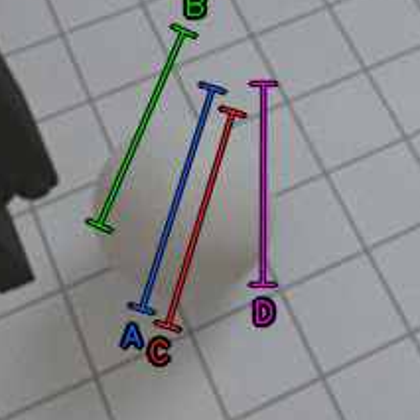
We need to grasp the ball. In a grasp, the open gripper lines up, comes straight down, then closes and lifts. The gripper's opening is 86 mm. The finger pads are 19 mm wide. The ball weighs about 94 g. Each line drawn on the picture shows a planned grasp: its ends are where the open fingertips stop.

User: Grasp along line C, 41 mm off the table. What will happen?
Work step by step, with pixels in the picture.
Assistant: Open fingertips: [167, 326] and [232, 112]
Way in: clear.
The fingers overlap it by 26 mm from their tips.
Width at the pads: 64 mm
Once gripped, the pads press on it about 10° from head-on.
Weight: about 94 g
Center of mass: [186, 209], 8 mm horizontally from the middle of where it's gripped
The pads can hold that.
Answer: It's held firmly, and lifts cleanly.
